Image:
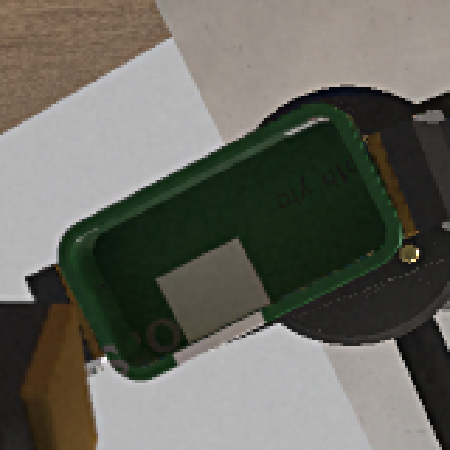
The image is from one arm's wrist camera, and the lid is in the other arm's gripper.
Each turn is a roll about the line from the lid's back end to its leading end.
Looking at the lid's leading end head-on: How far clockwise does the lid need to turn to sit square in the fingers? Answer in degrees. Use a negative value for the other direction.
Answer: 5

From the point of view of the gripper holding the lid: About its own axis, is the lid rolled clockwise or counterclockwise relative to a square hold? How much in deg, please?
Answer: 5° clockwise

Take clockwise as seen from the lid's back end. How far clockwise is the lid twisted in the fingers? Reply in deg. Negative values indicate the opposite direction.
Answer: 5
